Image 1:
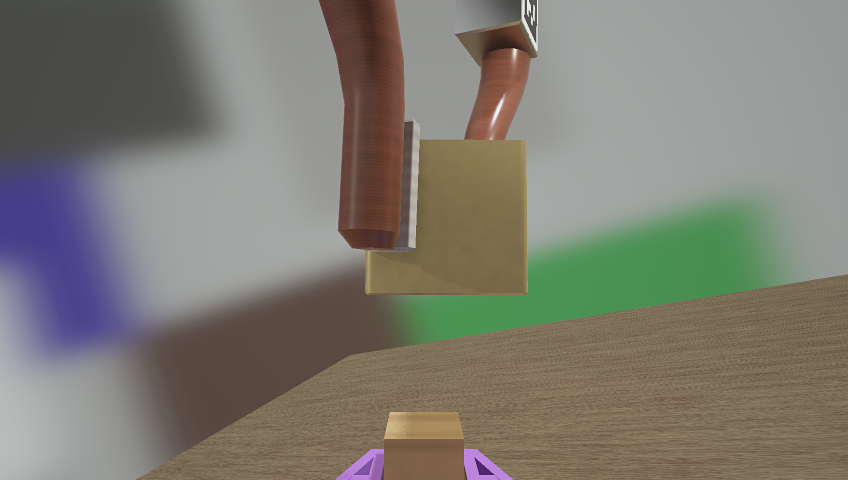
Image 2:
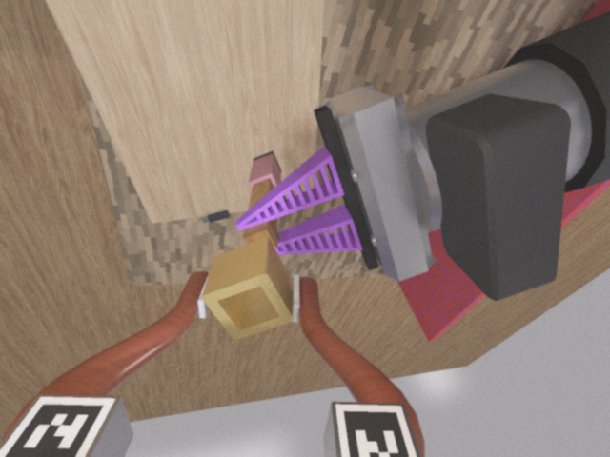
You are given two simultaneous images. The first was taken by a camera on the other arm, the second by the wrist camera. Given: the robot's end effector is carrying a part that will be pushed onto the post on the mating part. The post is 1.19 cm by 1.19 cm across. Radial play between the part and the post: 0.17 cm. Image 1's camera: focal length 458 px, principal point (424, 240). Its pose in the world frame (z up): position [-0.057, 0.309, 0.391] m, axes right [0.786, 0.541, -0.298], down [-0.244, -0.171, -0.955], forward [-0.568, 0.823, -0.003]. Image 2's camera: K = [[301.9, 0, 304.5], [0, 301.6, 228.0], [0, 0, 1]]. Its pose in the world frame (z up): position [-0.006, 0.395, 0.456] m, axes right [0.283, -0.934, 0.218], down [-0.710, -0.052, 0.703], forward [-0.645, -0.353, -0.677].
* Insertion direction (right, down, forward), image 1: [0.00, 1.00, -0.04]
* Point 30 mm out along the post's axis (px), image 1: (423, 239)
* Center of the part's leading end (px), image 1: (442, 289)
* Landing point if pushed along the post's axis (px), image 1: (443, 424)
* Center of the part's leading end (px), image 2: (253, 268)
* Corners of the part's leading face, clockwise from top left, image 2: (213, 256), (268, 235), (292, 279), (241, 297)
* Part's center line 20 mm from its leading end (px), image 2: (249, 305)
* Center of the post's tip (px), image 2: (260, 244)
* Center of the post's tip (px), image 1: (423, 424)
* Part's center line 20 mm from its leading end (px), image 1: (442, 168)
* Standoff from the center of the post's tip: 22 mm
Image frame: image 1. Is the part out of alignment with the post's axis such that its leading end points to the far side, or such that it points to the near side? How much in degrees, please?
0°
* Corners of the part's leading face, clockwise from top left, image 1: (364, 295), (378, 285), (500, 285), (529, 295)
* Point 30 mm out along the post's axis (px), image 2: (256, 288)
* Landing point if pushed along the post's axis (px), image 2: (257, 239)
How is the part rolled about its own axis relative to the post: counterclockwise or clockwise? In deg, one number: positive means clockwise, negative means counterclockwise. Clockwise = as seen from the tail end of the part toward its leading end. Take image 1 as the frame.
-1
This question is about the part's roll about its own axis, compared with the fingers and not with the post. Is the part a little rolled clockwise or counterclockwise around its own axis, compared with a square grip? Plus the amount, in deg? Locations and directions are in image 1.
Counterclockwise, 26°
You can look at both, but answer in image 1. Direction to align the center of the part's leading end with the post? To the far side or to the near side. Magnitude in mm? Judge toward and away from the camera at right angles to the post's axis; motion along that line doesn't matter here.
0 mm
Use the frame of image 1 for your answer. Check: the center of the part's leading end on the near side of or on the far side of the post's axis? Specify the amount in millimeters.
0 mm
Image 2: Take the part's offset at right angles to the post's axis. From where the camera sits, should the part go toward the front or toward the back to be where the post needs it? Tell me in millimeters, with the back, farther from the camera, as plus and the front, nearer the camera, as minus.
+3 mm
